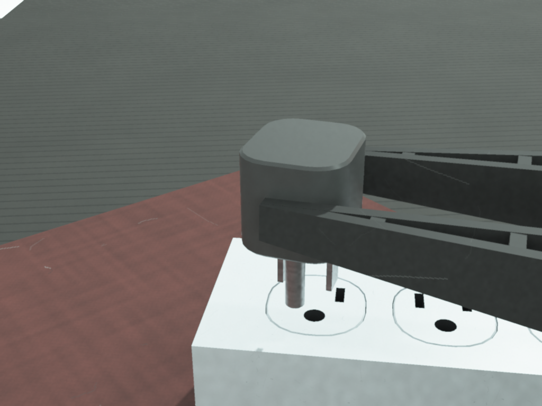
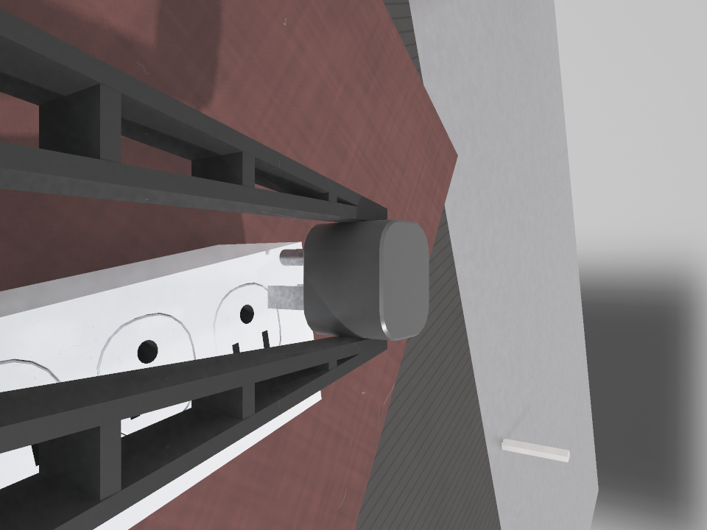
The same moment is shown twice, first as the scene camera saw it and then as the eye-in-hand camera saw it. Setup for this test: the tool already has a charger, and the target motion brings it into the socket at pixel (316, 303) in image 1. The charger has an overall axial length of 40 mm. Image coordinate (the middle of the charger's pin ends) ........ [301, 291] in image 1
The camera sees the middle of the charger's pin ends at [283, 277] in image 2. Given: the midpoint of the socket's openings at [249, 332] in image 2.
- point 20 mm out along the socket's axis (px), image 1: [317, 240]
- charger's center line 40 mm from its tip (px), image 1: [304, 142]
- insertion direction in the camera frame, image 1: [0.01, 0.90, 0.44]
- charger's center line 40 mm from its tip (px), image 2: [406, 279]
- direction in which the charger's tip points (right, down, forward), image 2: [-0.83, 0.00, 0.56]
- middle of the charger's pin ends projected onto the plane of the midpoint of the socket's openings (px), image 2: [247, 277]
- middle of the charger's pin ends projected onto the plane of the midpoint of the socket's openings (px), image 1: [301, 338]
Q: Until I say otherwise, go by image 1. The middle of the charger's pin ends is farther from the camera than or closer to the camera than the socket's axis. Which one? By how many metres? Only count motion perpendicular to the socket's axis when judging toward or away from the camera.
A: closer, 0.0165 m
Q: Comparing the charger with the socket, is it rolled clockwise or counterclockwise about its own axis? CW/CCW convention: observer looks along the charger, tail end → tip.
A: clockwise
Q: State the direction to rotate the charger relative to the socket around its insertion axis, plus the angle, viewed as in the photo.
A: counterclockwise, 11.1°
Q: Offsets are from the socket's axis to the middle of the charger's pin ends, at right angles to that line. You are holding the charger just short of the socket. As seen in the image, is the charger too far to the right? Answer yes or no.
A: No
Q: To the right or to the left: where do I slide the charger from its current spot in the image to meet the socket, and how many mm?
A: To the right, 3.8 mm
